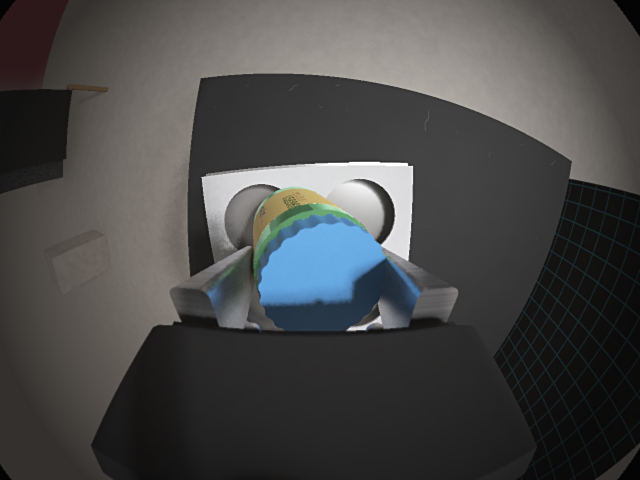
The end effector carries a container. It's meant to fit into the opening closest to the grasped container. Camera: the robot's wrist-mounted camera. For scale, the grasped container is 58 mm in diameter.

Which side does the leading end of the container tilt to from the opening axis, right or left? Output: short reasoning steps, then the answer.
Leading end at (294, 226)
50 mm back along its center line: (309, 255)
If it were straight, that would be at (292, 251)
The difference has a component of 17.4 px right
At about 1.95 px/mm, that's 17.4 / 1.95 = 8.9 mm
Its rear end leans asin(8.9 / 50) = 10° that way, so its leading end points left
Answer: Left
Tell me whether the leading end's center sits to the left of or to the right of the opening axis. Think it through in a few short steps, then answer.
Leading end at (294, 226), opening at (261, 223)
Gap along the axis ≈ 8.5 mm
Pushed straight in, it lands at (294, 223)
Its miss has a component of 32.6 px right
Scale that way ≈ 1.34 px/mm
Offset = 32.6 / 1.34 = 24.3 mm
Answer: Right
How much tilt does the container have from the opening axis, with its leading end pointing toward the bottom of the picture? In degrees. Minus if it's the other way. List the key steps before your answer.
Leading end at (294, 226)
50 mm back along its center line: (309, 255)
If it were straight, that would be at (292, 251)
The difference has a component of 5.8 px toward the bottom of the picture
At about 1.82 px/mm, that's 5.8 / 1.82 = 3.2 mm
Its rear end leans asin(3.2 / 50) = 4° that way, so its leading end points toward the top of the picture
Answer: -4
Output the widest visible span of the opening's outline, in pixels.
78 px
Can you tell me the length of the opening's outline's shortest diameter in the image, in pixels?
75 px
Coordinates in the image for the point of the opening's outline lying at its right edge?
(301, 222)
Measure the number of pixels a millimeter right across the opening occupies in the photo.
1.3
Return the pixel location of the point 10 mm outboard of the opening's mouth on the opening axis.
(259, 227)
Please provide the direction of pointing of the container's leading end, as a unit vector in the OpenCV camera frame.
[-0.24, -0.36, 0.90]
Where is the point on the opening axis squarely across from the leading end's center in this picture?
(259, 226)
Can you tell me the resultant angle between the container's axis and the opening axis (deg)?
11°
